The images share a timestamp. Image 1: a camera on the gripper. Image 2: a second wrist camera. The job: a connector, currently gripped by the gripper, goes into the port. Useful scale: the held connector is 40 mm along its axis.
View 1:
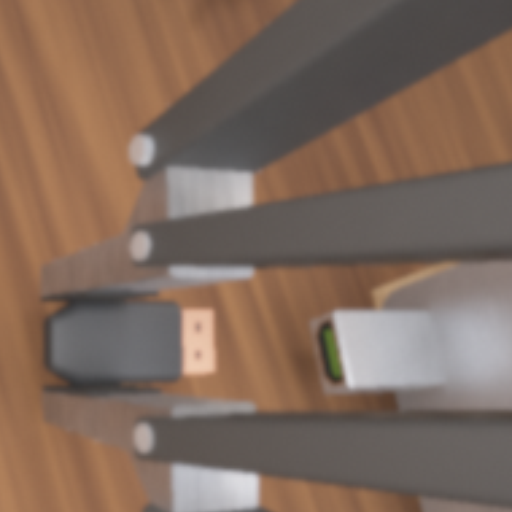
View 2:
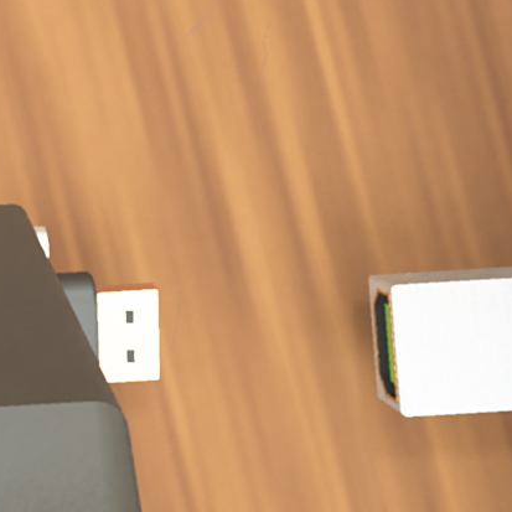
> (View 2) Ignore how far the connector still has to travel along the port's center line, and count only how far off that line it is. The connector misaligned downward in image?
No

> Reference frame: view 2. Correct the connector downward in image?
Yes
